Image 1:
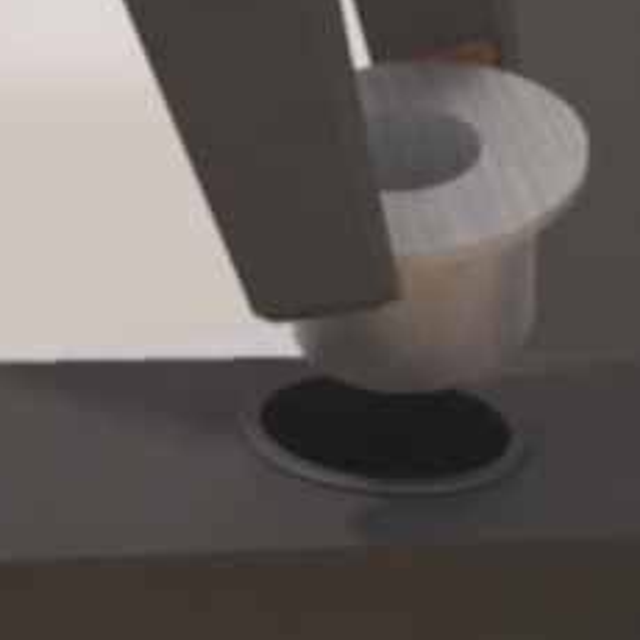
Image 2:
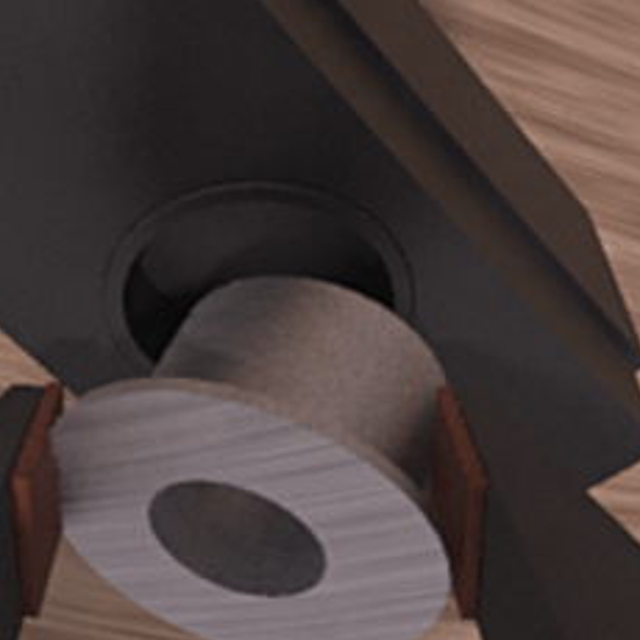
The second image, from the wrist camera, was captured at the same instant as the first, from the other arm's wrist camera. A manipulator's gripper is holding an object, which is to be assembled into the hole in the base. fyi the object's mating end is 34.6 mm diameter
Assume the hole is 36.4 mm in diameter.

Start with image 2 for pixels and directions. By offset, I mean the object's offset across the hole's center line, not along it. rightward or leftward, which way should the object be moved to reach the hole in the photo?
leftward
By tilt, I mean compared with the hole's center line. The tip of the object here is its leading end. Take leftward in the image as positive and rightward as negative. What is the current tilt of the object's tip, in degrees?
-20°
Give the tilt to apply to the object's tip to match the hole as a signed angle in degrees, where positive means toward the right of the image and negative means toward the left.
-20°
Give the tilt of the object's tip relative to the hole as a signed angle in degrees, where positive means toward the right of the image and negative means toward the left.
+20°
